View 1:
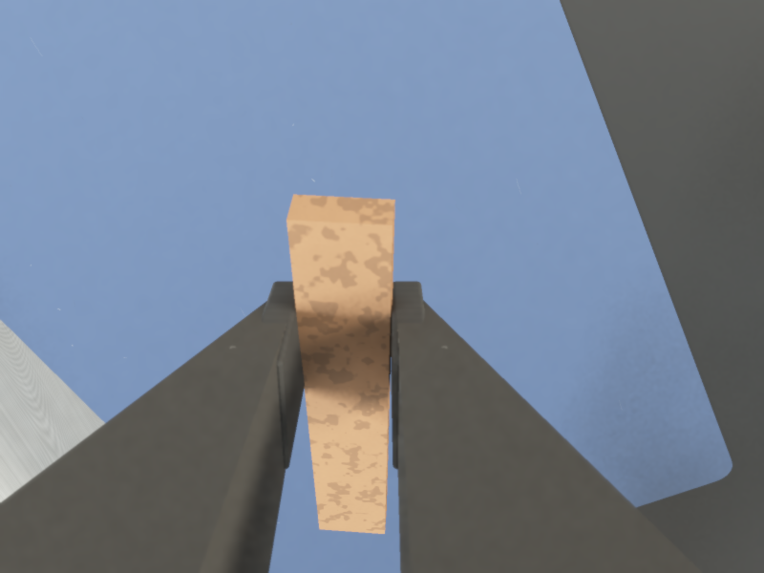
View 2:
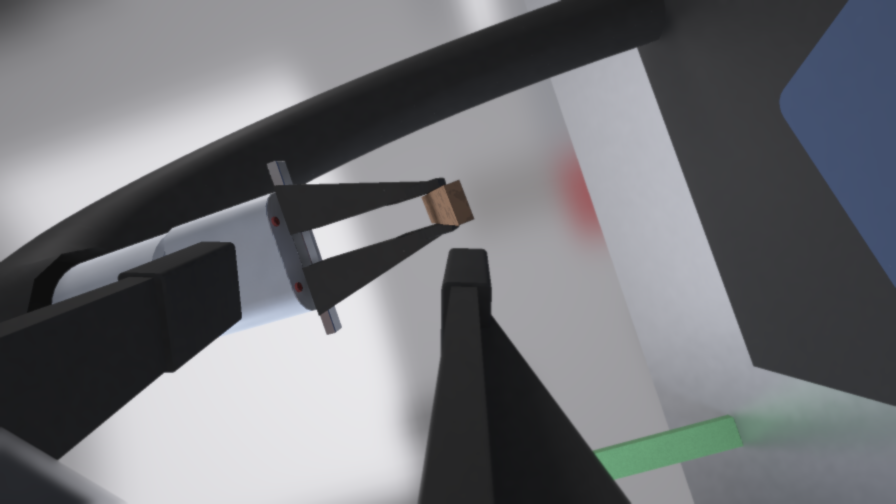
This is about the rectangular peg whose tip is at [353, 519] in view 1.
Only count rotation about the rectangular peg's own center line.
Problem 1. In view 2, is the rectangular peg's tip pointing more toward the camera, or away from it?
toward
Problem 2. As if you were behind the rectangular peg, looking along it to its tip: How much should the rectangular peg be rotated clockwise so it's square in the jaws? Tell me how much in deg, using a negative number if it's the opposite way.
-4
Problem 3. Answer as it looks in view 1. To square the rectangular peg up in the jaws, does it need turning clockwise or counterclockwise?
counterclockwise
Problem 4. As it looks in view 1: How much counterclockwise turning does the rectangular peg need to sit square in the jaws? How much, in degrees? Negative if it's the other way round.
4
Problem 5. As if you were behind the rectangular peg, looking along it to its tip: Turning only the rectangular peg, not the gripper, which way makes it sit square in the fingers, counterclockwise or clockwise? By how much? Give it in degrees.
counterclockwise, 4°
